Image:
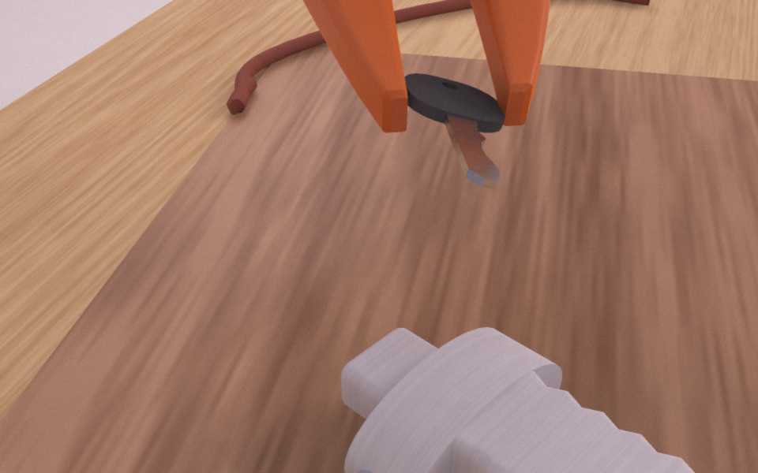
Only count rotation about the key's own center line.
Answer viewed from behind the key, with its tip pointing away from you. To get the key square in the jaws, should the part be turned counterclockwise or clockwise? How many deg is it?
Clockwise, 18°

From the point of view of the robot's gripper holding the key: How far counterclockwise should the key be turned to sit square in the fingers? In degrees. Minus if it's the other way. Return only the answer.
-18

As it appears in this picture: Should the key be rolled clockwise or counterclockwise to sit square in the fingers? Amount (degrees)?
Counterclockwise, 18°

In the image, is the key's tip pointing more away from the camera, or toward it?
Toward
